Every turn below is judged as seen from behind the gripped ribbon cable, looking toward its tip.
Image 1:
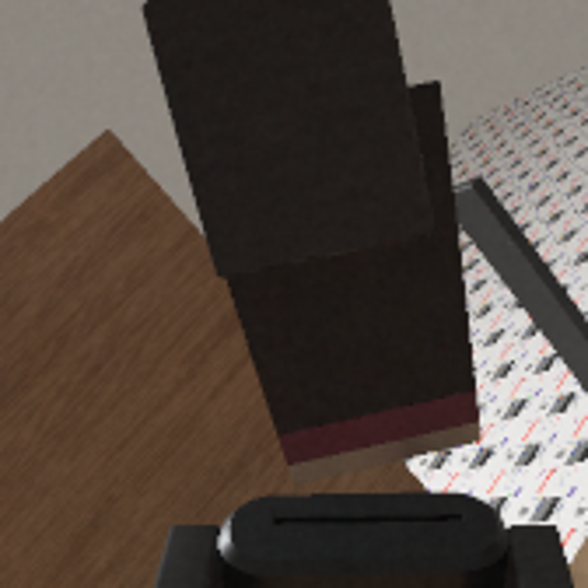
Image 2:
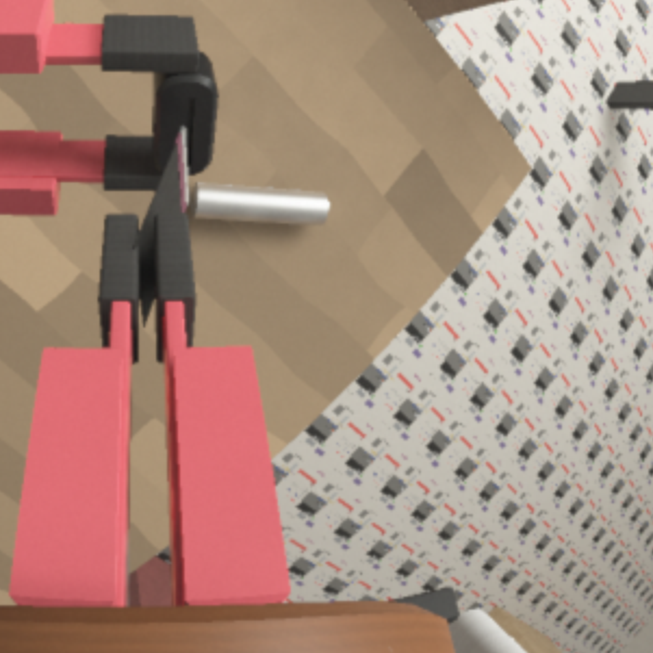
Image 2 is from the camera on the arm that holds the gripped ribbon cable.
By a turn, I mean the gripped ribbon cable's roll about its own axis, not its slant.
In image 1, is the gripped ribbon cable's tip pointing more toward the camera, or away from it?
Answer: Away
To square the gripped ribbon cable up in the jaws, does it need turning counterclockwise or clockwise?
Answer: Clockwise
